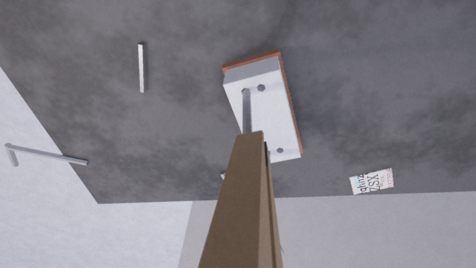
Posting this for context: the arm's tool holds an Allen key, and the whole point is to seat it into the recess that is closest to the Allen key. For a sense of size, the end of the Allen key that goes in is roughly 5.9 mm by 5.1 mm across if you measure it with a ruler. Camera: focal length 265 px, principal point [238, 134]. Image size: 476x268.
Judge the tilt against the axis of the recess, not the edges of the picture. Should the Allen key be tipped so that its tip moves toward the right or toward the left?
Its tip should move toward the right.
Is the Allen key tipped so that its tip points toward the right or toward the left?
Its tip points toward the left.
